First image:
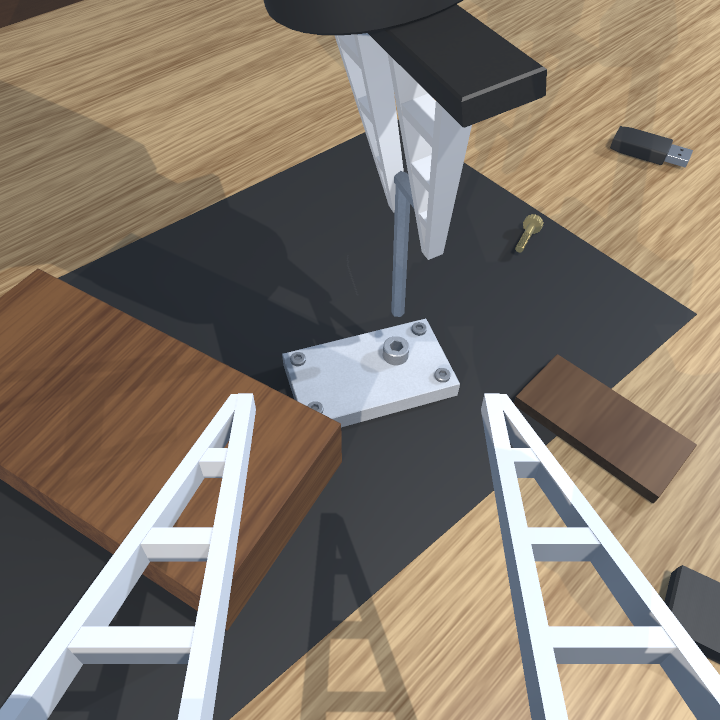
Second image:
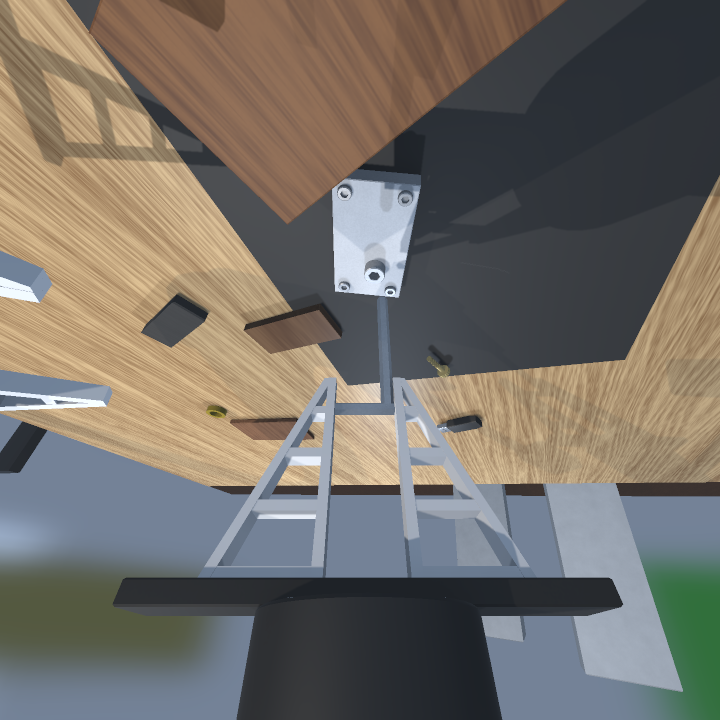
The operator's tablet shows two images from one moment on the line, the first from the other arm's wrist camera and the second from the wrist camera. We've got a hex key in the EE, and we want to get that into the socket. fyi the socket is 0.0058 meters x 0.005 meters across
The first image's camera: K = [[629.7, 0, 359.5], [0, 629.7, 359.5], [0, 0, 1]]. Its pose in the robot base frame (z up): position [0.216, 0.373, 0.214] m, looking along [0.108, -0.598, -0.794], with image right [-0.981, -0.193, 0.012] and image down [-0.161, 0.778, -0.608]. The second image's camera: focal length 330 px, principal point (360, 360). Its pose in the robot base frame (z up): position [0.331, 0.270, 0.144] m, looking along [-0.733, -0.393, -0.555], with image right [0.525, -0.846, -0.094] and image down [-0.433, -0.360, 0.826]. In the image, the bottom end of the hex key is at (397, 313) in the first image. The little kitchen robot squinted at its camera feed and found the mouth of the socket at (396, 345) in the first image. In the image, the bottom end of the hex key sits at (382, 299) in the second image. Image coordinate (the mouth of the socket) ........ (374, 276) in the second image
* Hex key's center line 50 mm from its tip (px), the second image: (386, 389)
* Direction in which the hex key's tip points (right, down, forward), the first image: [0.01, 0.68, 0.74]
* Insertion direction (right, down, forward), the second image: [0.09, -0.83, 0.56]
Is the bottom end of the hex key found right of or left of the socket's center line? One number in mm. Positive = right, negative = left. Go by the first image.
-0.6
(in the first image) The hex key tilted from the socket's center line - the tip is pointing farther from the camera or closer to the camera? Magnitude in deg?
Closer, 5°
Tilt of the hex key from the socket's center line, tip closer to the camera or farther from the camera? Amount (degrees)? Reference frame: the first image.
Closer, 5°
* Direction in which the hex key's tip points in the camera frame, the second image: [0.00, -0.83, 0.55]
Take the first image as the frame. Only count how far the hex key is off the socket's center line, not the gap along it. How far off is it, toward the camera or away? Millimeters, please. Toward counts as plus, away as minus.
-5.2 mm
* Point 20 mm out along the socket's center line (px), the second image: (371, 305)
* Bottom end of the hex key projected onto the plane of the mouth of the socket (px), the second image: (383, 279)
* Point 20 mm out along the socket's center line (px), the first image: (399, 312)
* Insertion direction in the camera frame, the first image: [-0.01, 0.61, 0.79]
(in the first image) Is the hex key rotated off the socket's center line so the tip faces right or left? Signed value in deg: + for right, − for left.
+2
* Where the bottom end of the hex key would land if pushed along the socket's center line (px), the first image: (395, 335)
